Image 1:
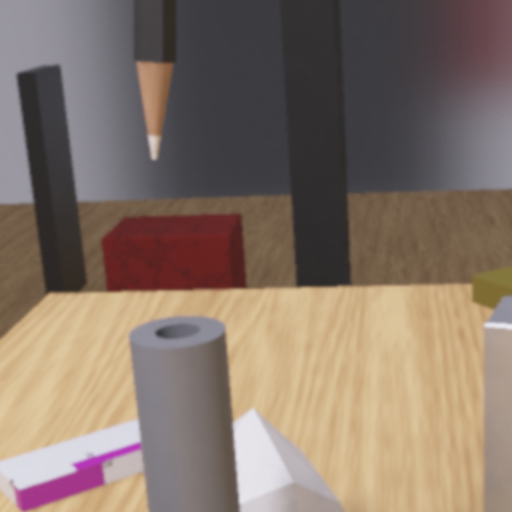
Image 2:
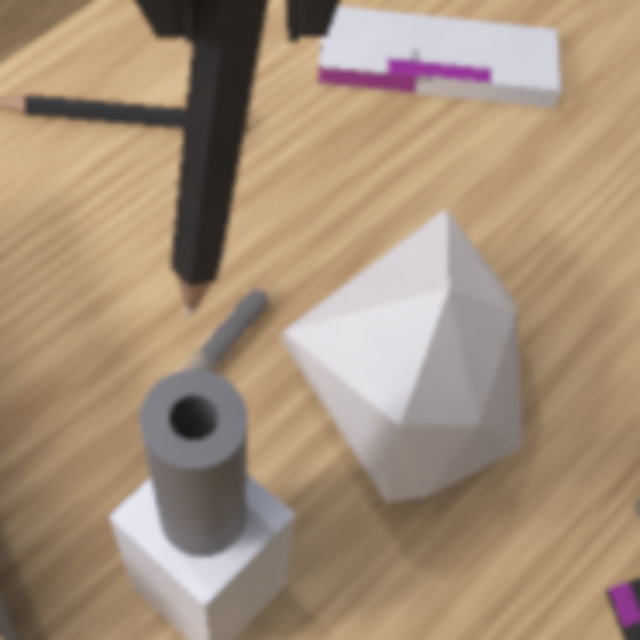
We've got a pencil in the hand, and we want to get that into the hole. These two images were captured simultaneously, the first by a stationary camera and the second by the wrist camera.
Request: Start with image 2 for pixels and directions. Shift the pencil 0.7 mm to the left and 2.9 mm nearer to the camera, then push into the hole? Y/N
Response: No. Swing the pencil's rear end 5° to the left and 3° further from the camera, pivoting on its leading end. Then make that move, and push it straight in.
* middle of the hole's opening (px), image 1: (177, 331)
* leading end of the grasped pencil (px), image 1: (154, 159)
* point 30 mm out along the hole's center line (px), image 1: (163, 186)
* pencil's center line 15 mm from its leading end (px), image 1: (154, 81)
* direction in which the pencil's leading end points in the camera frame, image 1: [-0.06, 0.96, 0.29]
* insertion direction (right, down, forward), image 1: [0.04, 0.95, 0.31]
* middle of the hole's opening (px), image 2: (193, 417)
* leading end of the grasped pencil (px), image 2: (190, 315)
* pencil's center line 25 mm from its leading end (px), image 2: (199, 243)
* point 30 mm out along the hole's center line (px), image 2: (188, 346)
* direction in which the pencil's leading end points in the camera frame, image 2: [-0.17, 0.55, 0.81]
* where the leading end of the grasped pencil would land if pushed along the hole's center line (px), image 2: (196, 402)
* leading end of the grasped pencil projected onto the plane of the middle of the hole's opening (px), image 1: (170, 327)
